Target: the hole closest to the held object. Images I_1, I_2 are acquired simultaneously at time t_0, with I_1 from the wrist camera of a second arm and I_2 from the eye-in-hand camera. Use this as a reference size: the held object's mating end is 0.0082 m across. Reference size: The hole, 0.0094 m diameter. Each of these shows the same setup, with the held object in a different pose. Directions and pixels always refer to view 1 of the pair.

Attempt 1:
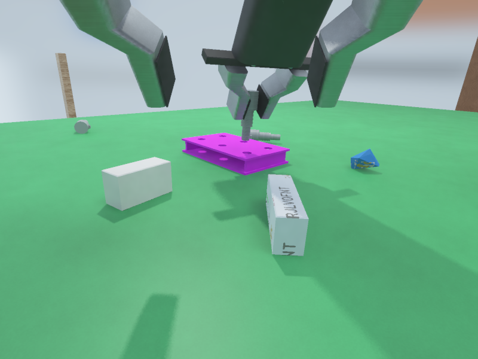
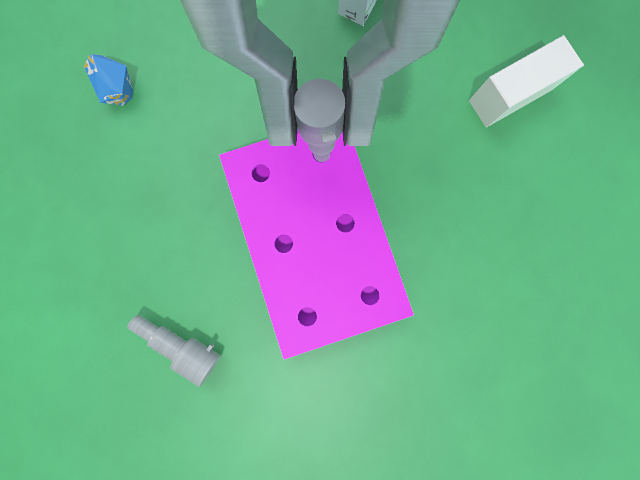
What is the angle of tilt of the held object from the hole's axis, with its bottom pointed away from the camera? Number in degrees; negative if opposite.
1
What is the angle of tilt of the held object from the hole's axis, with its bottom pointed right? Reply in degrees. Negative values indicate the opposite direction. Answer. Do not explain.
-2
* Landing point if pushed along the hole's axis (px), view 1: (244, 151)

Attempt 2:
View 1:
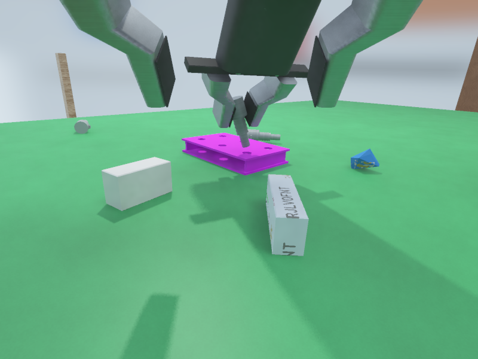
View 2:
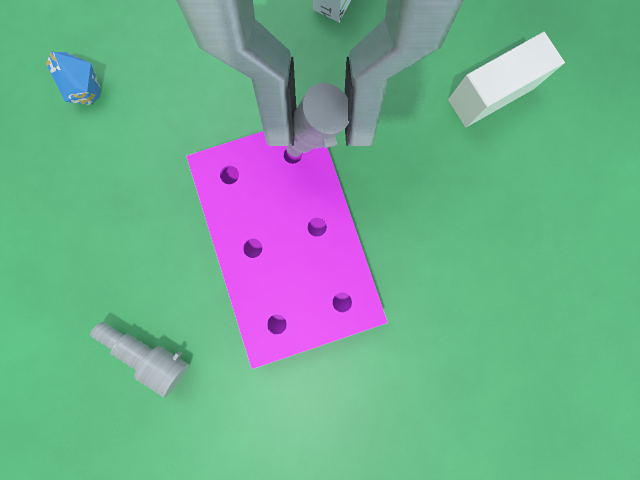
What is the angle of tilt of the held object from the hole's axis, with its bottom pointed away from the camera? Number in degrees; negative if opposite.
6
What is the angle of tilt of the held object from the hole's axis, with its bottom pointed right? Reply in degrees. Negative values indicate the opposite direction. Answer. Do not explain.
17
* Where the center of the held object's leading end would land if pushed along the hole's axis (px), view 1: (245, 153)

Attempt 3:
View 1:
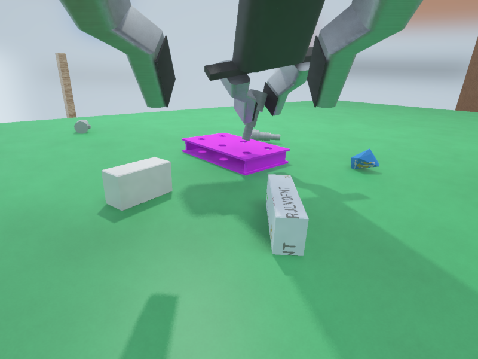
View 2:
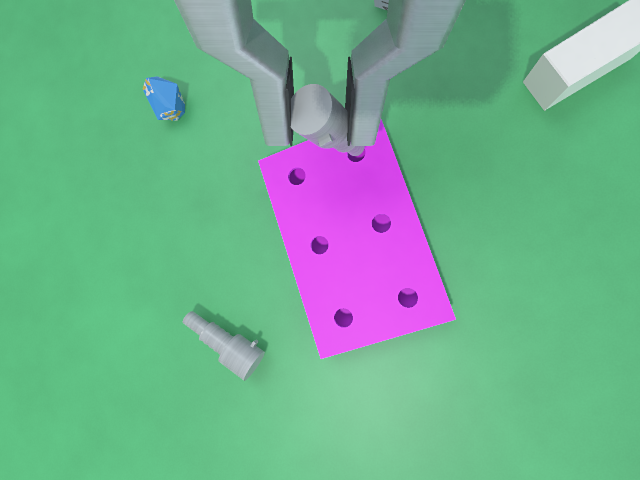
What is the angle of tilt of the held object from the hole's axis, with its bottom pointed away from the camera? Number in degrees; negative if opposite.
-8
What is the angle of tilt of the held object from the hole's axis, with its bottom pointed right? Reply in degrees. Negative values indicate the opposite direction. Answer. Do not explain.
-12
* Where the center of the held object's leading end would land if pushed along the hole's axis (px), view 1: (245, 152)

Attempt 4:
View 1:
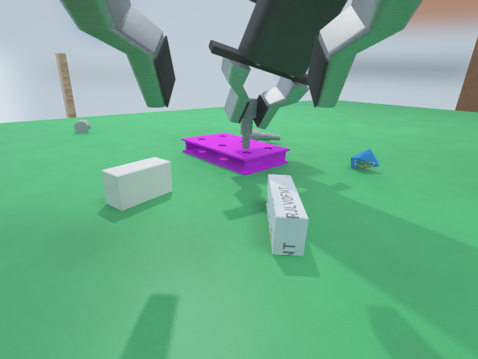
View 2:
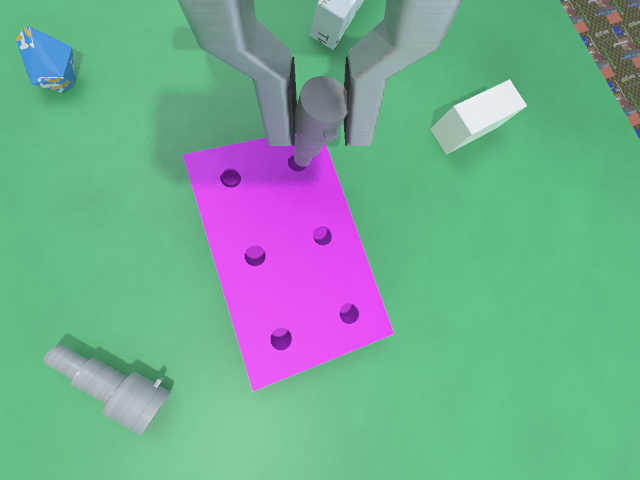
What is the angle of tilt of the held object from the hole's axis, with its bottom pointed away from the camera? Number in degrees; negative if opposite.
0
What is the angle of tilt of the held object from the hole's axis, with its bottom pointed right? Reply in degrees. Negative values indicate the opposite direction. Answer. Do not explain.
0
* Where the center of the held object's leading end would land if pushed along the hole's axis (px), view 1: (245, 152)
